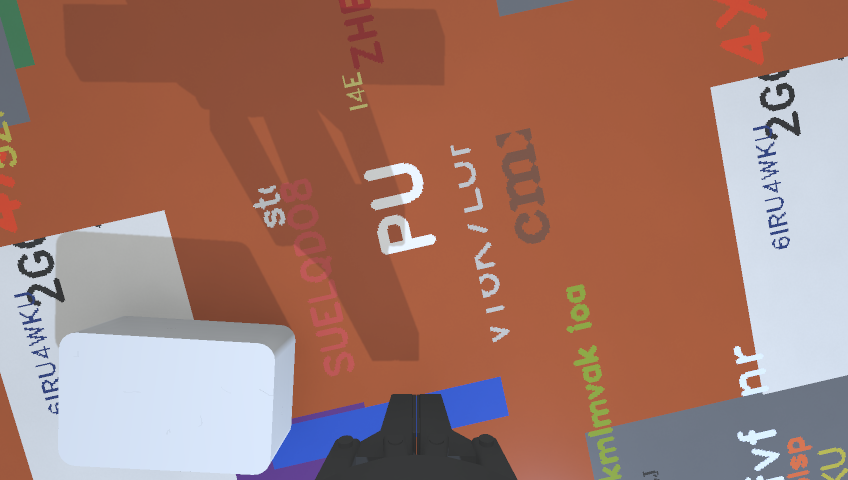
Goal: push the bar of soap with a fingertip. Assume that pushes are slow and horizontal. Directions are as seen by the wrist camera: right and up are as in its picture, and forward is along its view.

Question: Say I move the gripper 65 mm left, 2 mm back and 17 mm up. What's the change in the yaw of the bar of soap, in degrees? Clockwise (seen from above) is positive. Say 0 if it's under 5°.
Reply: -10

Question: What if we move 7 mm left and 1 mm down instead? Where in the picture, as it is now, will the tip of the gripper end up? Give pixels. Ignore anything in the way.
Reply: (399, 410)

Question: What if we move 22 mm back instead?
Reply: (414, 438)
